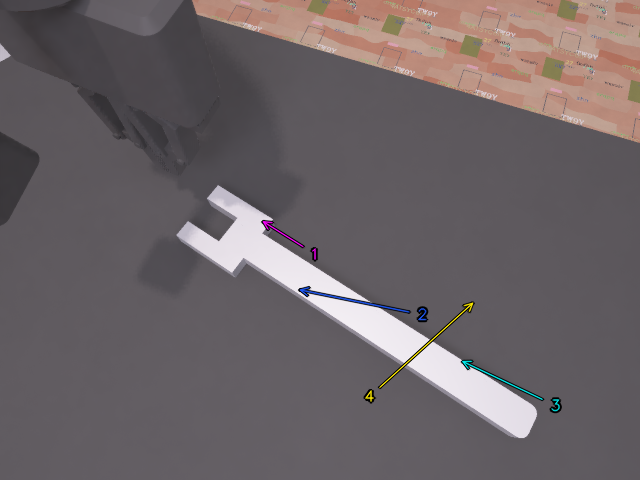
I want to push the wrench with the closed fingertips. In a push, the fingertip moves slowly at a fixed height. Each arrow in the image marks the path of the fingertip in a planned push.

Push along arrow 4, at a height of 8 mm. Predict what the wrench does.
It slides, and turns counterclockwise by about 25° (seen from above).
